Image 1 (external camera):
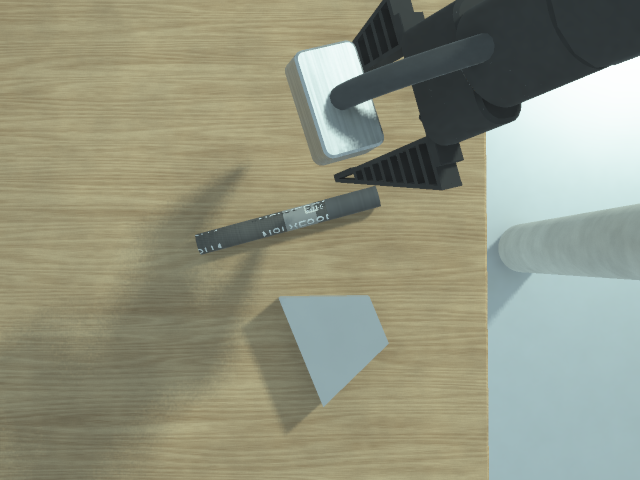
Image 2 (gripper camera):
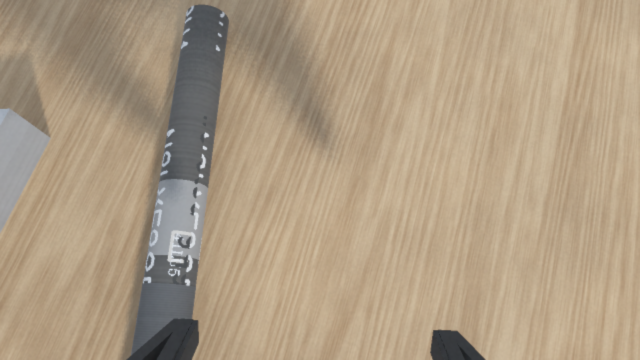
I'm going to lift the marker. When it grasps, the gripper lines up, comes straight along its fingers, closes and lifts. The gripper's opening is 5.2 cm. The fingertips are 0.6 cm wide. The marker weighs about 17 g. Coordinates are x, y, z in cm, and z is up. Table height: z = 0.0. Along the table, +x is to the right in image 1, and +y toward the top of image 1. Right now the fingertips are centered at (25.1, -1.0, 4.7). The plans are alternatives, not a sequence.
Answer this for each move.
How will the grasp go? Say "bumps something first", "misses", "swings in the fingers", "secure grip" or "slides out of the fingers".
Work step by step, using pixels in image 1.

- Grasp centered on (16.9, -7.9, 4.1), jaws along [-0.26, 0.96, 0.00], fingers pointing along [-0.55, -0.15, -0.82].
Open fingertips: (202, 202) and (221, 272)
Their height above the table: 4.1 cm
Way in: clear.
Between the pads: nothing. They close 2.8 cm short of it.
Answer: misses

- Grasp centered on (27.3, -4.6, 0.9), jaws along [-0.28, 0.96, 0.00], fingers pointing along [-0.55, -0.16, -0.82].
Open fingertips: (347, 161) and (366, 227)
Their height above the table: 0.9 cm
Way in: clear.
The fingers overlap it by 1.1 cm from their tips.
Width at the pads: 1.5 cm
Once gripped, the pads press on it head-on.
Weight: about 17 g
Center of mass: (288, 220)
The pads can hold that.
Answer: secure grip

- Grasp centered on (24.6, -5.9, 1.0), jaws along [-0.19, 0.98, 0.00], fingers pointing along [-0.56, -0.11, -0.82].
Open fingertips: (313, 178) and (326, 246)
Their height above the table: 1.0 cm
Way in: clear.
The fingers overlap it by 0.9 cm from their tips.
Width at the pads: 1.5 cm
Once gripped, the pads press on it about 5° from head-on.
Weight: about 17 g
Center of mass: (288, 220)
The pads can hold that.
Answer: secure grip
